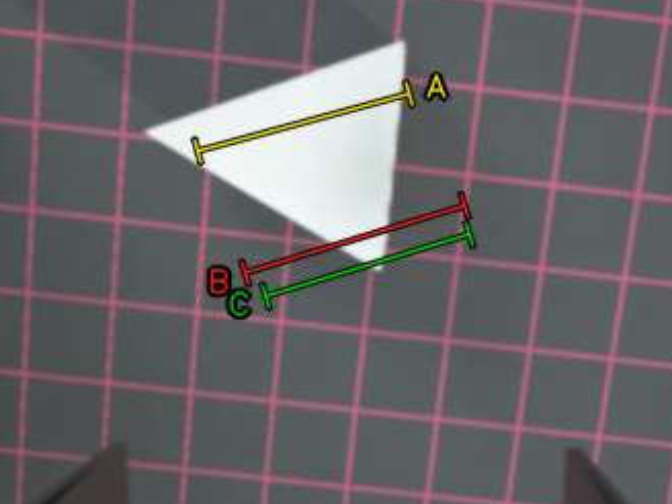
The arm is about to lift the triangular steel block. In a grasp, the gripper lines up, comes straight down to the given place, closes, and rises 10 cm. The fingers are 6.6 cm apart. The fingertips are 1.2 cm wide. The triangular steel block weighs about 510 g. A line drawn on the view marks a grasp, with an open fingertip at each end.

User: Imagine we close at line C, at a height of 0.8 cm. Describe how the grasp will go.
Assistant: It slips out of the fingers as they lift.
